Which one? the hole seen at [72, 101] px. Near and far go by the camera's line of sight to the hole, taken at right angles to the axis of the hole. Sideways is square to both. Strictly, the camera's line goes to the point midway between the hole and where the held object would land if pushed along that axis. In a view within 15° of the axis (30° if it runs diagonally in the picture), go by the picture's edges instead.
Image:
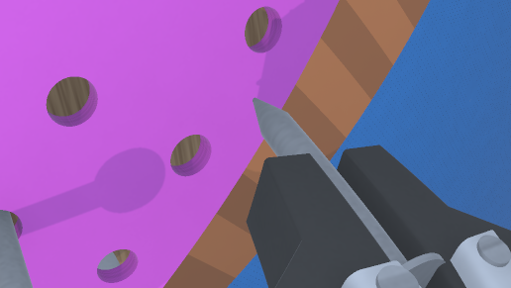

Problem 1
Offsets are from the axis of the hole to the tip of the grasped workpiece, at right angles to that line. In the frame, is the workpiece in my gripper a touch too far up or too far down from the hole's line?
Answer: up
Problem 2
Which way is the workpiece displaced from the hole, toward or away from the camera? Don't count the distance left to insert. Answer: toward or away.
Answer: away
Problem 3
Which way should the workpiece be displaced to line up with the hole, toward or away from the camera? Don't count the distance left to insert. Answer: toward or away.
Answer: toward
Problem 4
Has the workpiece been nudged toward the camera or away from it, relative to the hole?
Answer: Away from it
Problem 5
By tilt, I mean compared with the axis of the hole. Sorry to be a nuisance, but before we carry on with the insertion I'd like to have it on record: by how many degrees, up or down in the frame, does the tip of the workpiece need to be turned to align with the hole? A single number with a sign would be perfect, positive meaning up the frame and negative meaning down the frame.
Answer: -12°
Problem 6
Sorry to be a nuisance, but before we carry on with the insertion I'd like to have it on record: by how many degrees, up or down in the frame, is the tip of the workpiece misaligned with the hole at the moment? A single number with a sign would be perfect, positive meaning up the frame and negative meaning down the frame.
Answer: +12°
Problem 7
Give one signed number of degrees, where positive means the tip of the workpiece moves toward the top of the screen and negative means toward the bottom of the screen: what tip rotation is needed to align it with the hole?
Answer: -12
